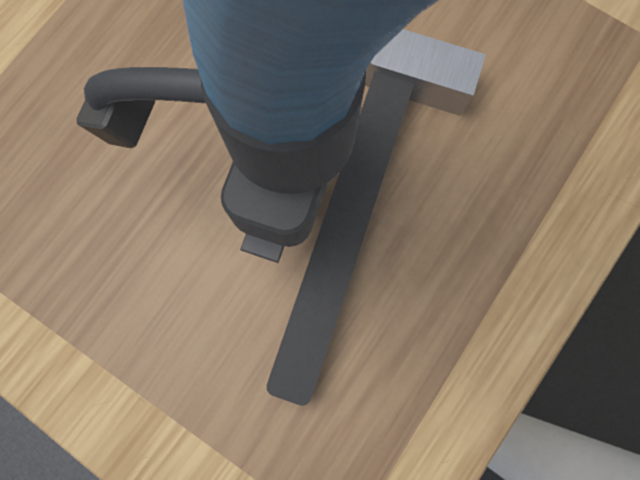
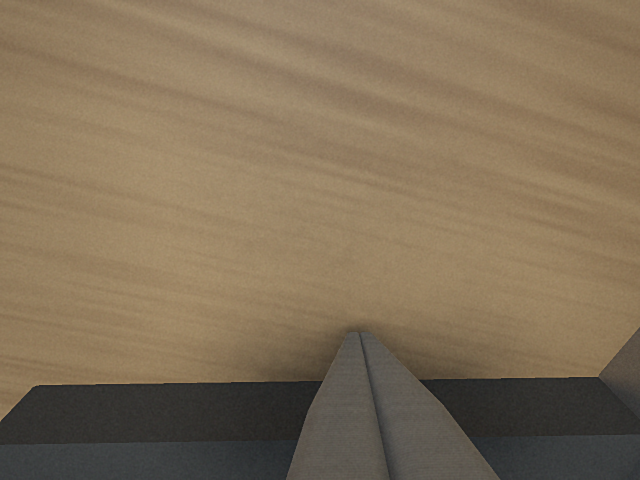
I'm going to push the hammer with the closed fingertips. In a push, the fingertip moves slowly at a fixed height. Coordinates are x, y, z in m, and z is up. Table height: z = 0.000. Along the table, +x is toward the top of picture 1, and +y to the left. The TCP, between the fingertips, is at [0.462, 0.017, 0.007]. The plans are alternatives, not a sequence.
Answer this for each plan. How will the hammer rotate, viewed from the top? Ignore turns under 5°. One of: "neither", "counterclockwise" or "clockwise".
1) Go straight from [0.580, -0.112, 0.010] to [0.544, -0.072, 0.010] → clockwise
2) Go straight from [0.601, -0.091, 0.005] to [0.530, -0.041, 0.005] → neither
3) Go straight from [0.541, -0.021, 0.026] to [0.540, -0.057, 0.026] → neither
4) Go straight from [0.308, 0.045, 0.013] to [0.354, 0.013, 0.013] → neither
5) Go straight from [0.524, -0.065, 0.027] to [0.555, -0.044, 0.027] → neither
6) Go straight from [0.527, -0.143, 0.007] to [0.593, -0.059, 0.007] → counterclockwise
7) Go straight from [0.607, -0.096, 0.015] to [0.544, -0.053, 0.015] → neither
